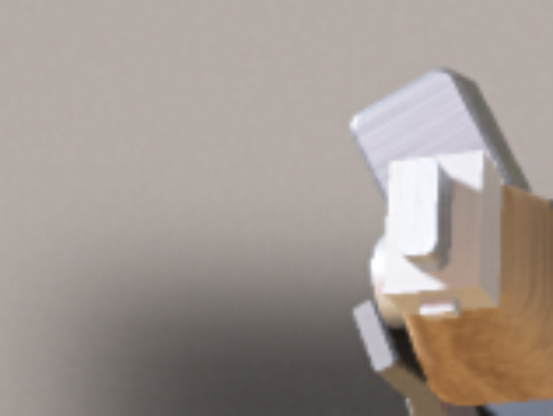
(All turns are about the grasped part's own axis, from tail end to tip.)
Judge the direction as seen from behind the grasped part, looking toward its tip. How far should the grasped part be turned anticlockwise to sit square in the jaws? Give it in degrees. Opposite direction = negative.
-22.6

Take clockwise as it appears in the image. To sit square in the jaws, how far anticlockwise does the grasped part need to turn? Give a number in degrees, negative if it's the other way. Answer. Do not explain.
22.6

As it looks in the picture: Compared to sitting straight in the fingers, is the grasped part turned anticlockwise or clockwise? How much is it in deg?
Clockwise, 22.6 degrees

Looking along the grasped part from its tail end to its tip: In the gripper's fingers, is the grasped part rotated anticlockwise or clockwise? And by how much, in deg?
Anticlockwise, 22.6 degrees

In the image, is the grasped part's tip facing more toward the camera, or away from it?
Toward
